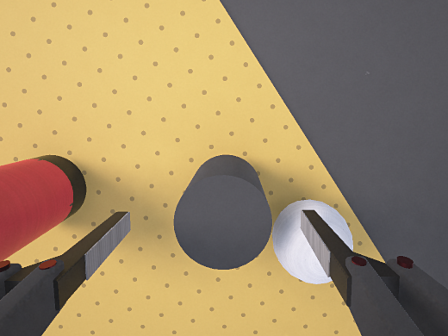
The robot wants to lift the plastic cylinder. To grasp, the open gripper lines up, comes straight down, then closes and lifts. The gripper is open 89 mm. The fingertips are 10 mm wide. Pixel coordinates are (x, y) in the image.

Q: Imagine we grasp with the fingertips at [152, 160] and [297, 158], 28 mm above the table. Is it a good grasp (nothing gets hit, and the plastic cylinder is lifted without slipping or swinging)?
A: No
